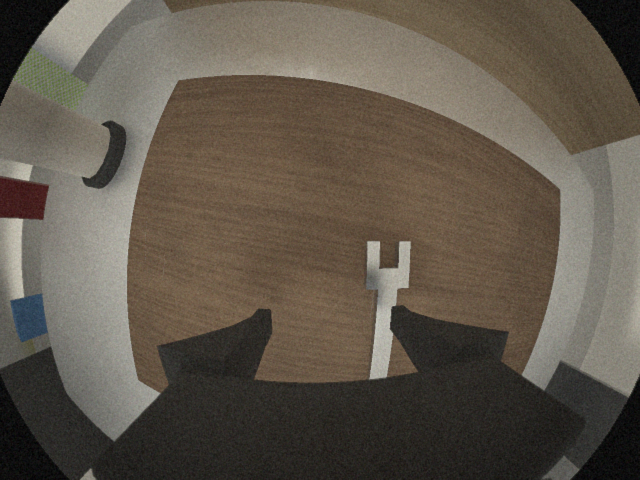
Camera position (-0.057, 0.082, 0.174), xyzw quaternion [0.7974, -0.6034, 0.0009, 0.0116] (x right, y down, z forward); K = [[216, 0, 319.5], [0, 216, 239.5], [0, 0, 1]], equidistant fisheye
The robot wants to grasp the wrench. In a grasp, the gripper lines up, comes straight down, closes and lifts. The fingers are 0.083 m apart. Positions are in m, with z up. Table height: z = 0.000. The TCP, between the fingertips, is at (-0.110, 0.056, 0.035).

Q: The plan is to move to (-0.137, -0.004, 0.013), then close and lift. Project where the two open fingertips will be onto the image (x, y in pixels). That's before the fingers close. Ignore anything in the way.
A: (339, 356) and (428, 345)

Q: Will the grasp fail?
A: Yes

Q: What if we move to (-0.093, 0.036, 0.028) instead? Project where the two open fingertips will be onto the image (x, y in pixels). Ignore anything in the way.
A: (307, 303) and (417, 298)

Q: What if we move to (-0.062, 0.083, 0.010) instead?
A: (261, 242) and (367, 241)

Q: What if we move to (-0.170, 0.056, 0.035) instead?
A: (257, 383) and (362, 383)

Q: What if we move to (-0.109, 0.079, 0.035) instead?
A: (241, 309) and (361, 309)

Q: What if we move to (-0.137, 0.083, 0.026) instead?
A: (235, 334) and (341, 337)
